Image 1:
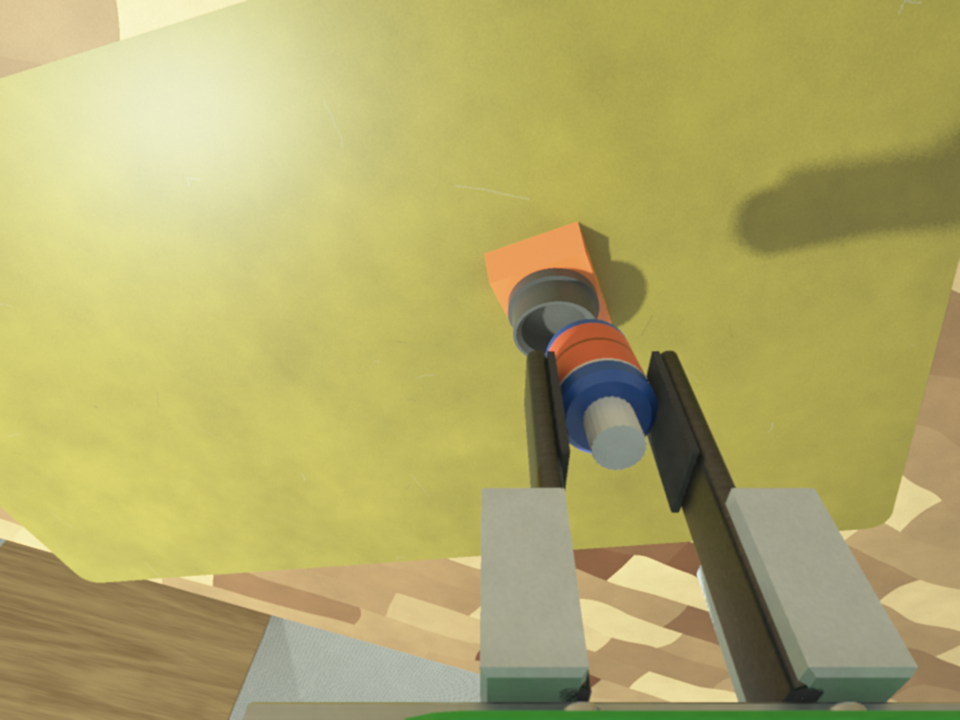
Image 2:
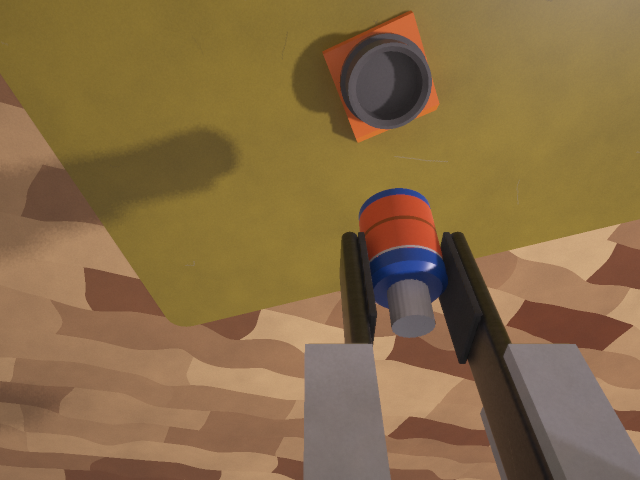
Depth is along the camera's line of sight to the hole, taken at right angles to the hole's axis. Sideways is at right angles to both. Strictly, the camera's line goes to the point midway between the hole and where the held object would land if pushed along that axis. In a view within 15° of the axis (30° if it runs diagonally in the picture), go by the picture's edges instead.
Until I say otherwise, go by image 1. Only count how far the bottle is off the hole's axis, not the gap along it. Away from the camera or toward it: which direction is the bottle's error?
Toward the camera.
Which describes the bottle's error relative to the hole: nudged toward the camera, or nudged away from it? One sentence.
It's nudged toward the camera.
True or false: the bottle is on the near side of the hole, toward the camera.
True
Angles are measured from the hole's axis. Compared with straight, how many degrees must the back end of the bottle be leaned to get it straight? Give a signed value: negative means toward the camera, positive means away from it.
+19°
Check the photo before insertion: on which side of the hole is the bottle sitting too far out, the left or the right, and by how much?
The right, 9.4 mm
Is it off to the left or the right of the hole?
right
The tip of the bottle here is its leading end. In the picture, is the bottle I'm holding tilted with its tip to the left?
Yes
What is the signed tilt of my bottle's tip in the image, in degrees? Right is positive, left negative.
-4°
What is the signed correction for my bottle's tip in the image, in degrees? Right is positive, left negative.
4°
